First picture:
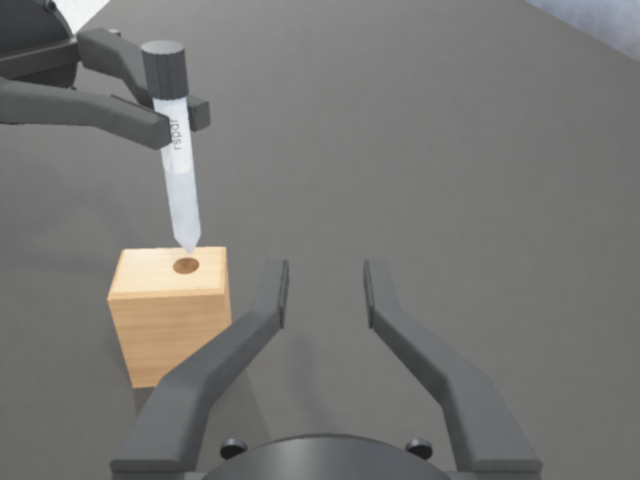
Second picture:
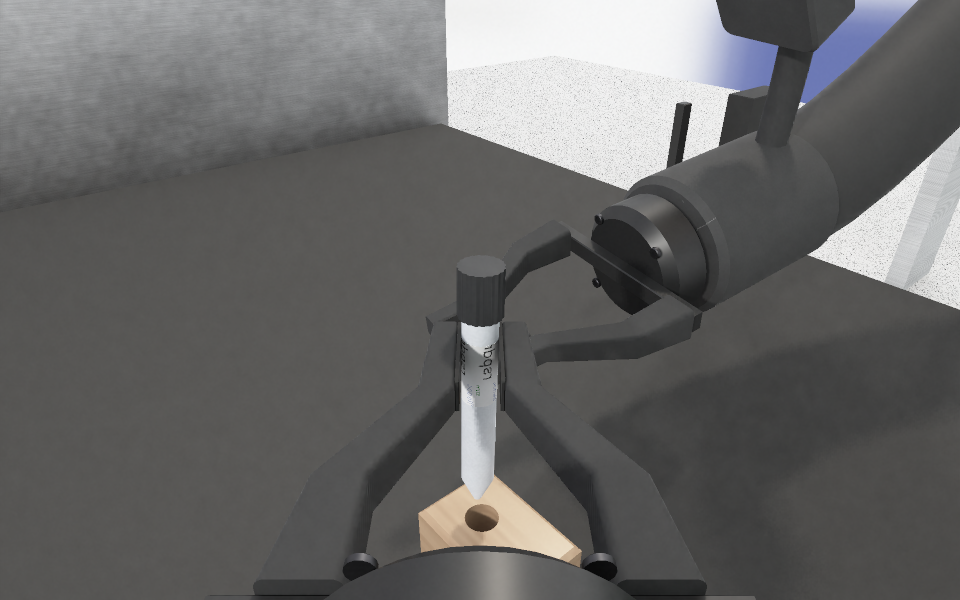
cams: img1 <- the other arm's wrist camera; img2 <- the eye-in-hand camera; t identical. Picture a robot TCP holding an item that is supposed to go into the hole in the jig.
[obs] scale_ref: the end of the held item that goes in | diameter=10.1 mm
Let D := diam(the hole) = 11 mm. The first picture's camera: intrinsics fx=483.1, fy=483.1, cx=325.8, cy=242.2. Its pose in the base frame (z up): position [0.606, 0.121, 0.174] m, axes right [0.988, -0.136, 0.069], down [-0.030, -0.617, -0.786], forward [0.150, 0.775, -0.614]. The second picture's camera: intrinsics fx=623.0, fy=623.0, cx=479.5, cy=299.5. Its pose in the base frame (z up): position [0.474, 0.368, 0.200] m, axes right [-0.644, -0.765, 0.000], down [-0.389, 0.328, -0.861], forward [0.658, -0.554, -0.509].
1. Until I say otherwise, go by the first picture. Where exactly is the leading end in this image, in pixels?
(190, 251)

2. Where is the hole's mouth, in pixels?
(186, 265)

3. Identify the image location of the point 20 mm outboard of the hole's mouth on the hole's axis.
(180, 227)

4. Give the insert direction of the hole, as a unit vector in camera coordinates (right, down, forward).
[-0.07, 0.79, 0.61]

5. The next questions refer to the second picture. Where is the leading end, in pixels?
(477, 496)

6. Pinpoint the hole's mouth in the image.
(481, 517)

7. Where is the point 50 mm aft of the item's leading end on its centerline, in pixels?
(479, 367)

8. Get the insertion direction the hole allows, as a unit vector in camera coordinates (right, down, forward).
[0.00, 0.86, 0.51]

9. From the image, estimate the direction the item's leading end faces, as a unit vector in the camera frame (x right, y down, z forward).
[-0.01, 0.87, 0.49]

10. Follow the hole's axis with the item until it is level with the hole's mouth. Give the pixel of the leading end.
(477, 512)

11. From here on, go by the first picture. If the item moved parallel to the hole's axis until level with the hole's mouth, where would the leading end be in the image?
(191, 265)

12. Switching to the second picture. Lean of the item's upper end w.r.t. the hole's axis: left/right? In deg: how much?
right, 1°

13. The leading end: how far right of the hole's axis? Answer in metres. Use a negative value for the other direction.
-0.0014

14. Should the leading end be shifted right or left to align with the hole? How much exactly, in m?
right, 0.0014 m

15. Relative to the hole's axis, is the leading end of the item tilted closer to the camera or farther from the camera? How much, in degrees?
closer, 1°

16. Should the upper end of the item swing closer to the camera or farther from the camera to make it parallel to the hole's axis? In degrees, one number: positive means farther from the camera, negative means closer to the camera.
-1

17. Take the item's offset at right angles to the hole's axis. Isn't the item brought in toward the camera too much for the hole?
No

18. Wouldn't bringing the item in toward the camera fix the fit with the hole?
Yes
